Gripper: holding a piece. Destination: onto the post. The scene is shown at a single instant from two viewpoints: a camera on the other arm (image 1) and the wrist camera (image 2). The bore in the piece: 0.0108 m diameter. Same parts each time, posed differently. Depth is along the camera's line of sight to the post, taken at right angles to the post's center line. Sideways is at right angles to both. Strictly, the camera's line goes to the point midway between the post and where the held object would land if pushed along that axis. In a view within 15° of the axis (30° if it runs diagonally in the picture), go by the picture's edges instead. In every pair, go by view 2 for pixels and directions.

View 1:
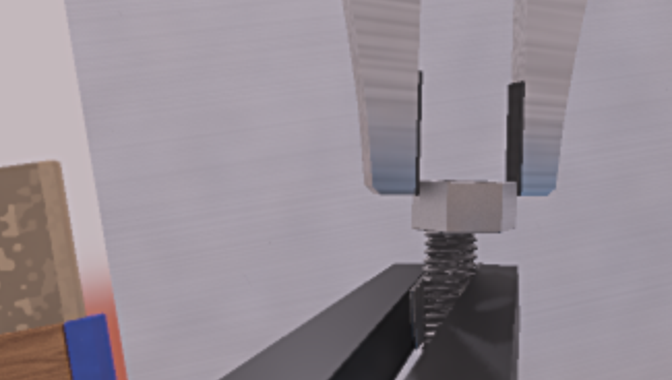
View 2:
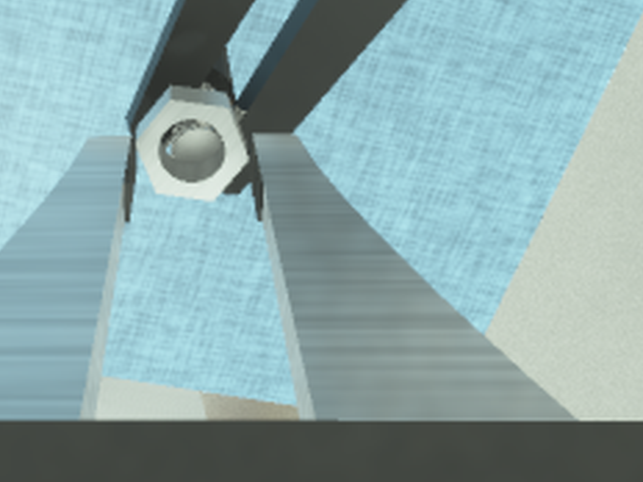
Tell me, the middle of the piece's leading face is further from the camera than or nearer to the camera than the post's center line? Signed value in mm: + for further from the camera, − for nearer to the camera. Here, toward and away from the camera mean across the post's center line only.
-4
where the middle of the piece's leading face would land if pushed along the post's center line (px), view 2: [191, 133]

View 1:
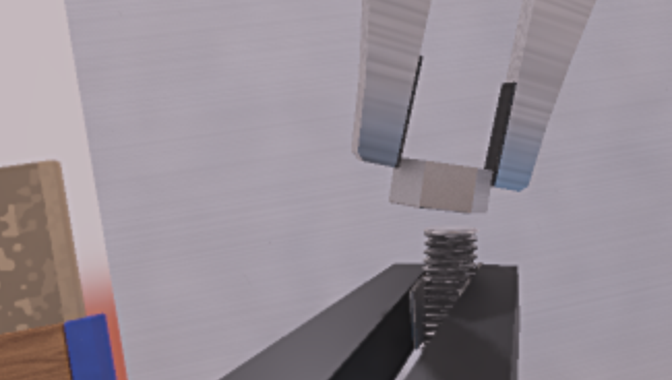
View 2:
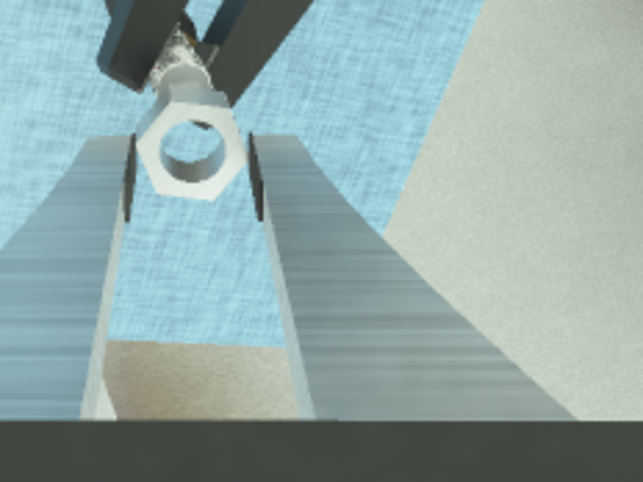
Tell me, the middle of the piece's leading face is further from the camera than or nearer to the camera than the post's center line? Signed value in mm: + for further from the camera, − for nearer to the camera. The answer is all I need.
+6
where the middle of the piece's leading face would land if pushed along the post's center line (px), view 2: [186, 125]

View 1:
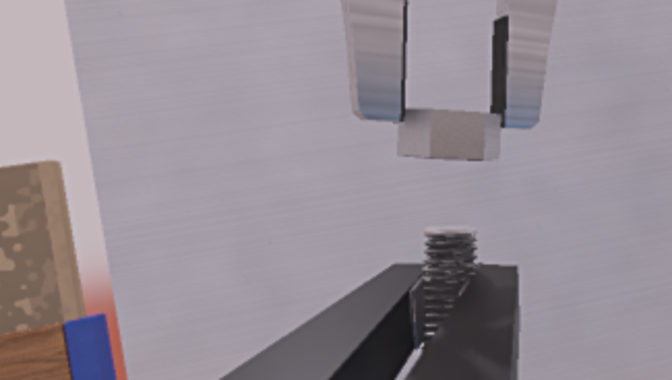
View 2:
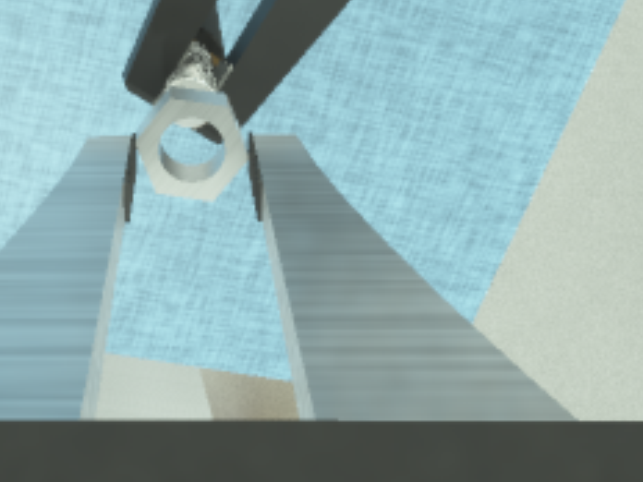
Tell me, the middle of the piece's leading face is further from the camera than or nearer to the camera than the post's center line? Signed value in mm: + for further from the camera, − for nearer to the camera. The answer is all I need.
+2
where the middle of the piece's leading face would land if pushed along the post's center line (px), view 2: [191, 111]

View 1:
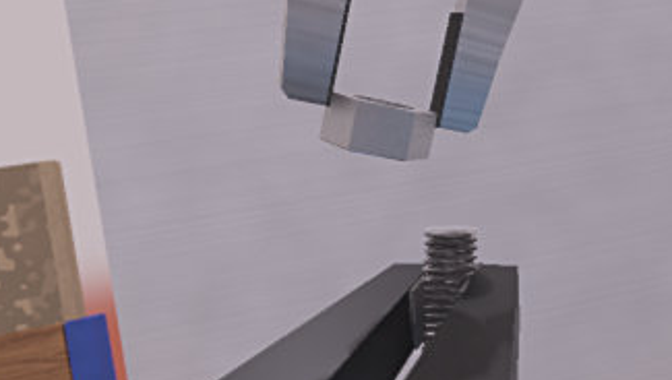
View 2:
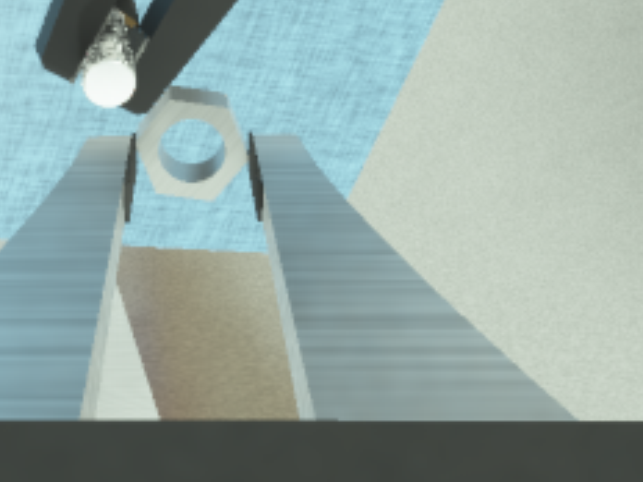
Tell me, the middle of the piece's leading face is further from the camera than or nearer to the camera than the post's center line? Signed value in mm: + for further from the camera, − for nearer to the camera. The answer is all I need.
+5
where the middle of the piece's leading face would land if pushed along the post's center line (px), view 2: [181, 96]

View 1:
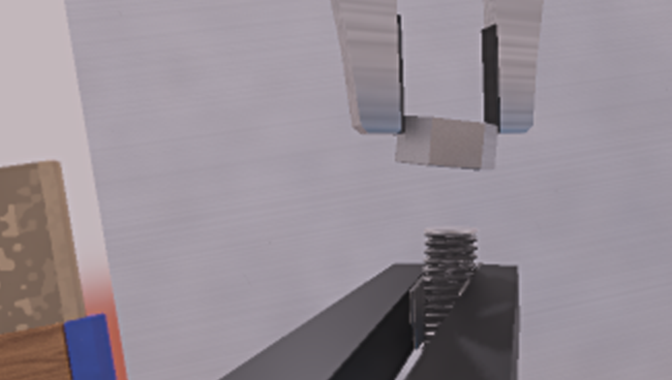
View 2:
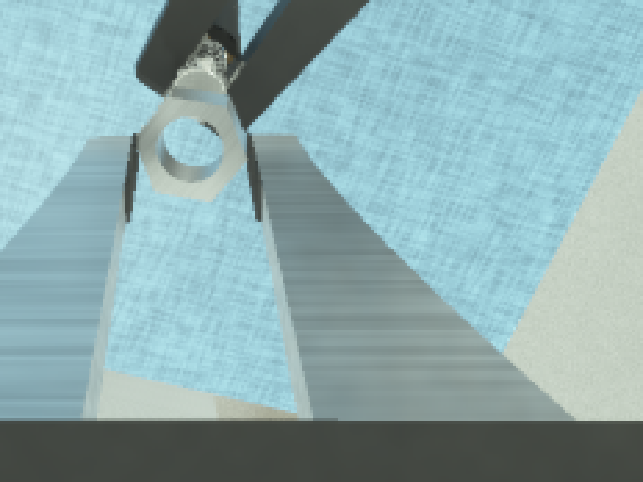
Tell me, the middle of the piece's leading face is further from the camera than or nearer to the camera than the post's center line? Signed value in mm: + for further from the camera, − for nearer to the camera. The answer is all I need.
+4
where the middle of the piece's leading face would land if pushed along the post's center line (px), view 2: [197, 117]

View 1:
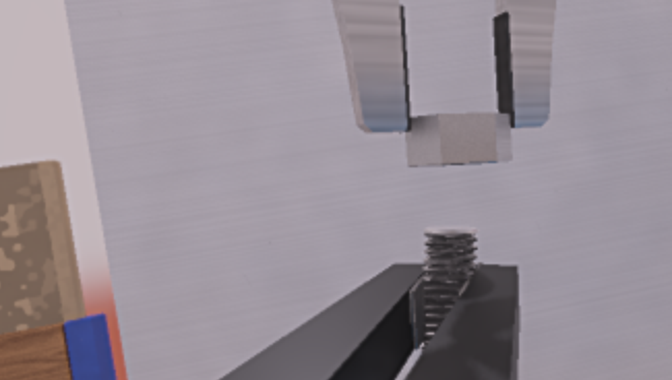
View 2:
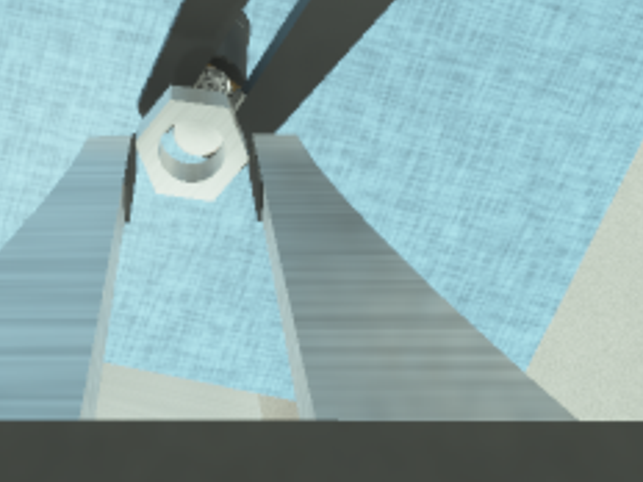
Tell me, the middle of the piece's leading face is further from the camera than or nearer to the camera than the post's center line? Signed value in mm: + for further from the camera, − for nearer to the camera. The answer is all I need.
-3
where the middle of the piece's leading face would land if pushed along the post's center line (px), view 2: [196, 112]
